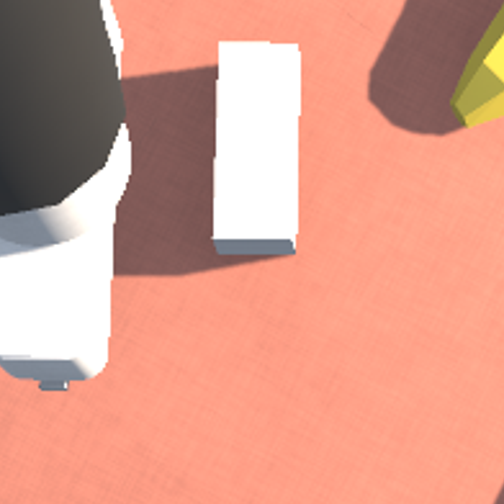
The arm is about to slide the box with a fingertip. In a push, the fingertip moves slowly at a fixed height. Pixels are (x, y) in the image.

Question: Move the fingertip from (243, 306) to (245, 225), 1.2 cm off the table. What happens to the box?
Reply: It slides along with almost no turn.
